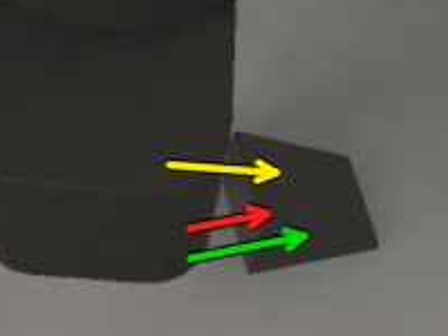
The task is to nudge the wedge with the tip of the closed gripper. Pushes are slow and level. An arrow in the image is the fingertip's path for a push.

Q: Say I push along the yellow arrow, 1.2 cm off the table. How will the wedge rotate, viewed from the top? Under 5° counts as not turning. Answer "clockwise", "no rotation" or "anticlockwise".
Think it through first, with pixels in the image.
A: The push goes from (169, 164) to (275, 172).
In the image, it goes mostly right.
The center of mass is at (286, 203).
The push's line passes above the center of mass.
Pushing right, above the center of mass, turns it clockwise.
Answer: clockwise
